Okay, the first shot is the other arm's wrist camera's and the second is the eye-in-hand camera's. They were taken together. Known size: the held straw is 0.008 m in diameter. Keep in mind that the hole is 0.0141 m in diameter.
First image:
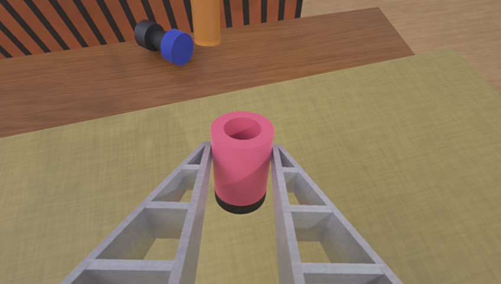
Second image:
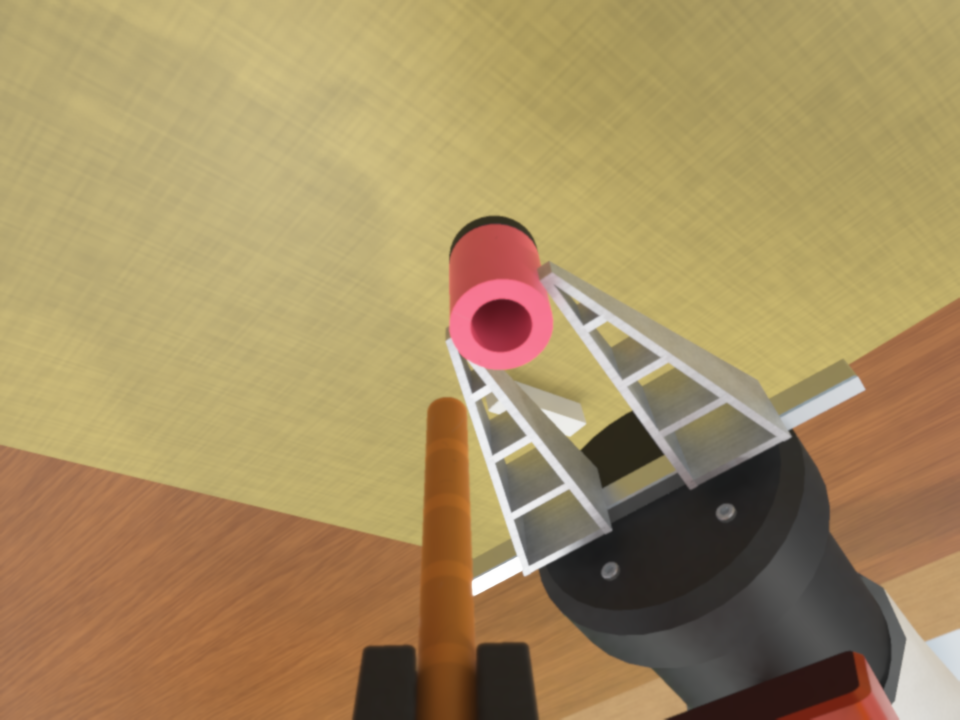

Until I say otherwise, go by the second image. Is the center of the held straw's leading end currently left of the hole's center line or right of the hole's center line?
Left
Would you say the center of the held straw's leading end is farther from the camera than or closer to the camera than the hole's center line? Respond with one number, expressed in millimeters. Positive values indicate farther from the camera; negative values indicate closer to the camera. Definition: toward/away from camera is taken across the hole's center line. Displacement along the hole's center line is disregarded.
2.4
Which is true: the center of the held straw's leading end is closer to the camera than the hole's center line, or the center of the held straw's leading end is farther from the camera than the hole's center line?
Farther
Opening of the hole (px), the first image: [242, 128]
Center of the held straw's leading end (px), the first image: [207, 41]
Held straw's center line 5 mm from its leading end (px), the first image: [206, 24]
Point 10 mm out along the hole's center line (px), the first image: [243, 104]
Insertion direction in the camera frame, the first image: [-0.05, 0.78, 0.63]
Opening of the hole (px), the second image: [501, 326]
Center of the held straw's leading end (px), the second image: [447, 413]
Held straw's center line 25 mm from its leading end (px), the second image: [446, 499]
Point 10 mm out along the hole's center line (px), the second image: [504, 349]
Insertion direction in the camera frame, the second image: [-0.04, -0.53, 0.85]
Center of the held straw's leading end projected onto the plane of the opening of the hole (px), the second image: [447, 338]
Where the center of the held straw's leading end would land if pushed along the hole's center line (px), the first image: [212, 119]
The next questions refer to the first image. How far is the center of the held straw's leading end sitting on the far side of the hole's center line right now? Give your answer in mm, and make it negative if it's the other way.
5.7
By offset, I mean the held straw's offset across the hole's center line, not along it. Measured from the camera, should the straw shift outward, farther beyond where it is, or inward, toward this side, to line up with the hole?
Inward
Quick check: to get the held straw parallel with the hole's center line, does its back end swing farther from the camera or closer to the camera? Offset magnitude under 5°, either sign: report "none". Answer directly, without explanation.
none
